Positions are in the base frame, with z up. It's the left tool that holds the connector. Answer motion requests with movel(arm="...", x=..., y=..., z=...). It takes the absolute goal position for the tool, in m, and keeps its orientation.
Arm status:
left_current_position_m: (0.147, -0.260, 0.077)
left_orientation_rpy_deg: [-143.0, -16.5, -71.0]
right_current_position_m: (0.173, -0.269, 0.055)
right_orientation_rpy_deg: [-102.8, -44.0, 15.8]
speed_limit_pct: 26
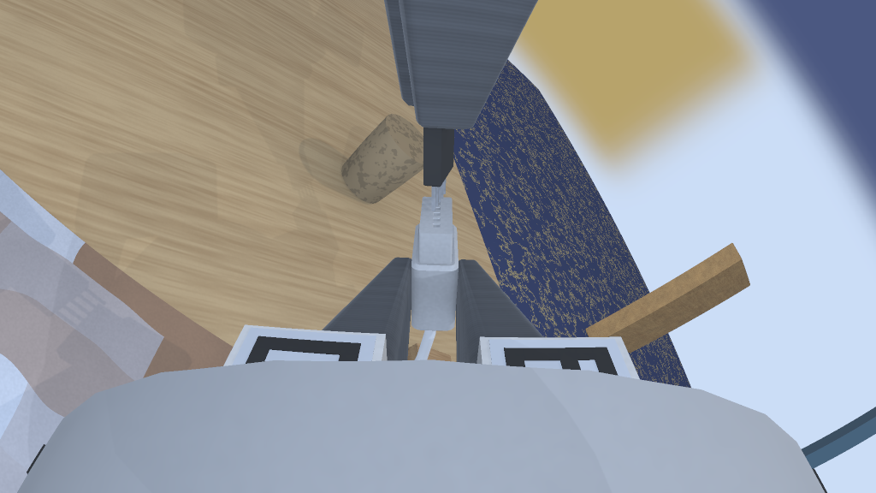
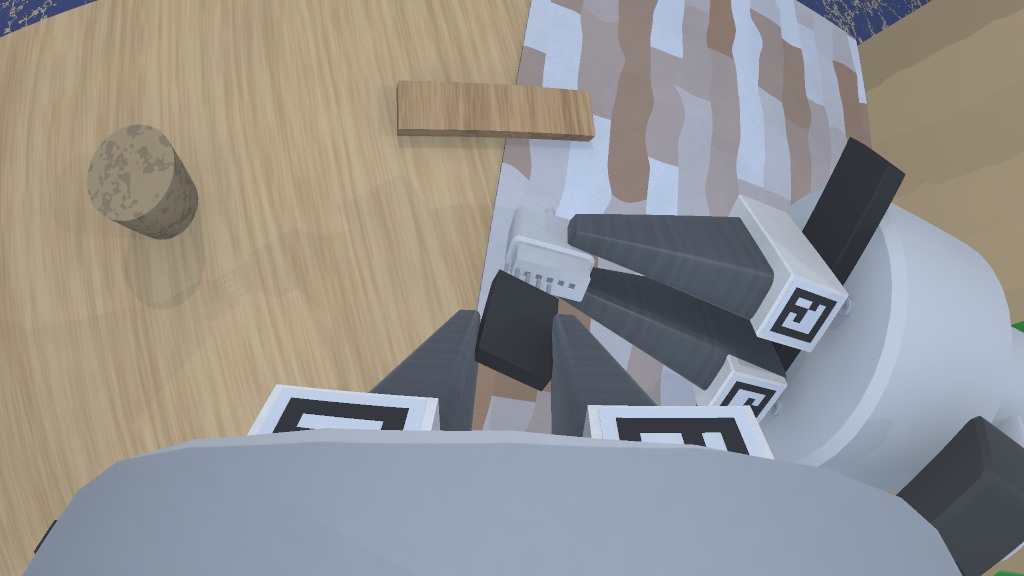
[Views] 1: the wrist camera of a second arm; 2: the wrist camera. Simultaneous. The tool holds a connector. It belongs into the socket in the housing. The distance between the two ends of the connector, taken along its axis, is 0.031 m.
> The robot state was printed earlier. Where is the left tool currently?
(0.147, -0.260, 0.077)
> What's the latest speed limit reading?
26%
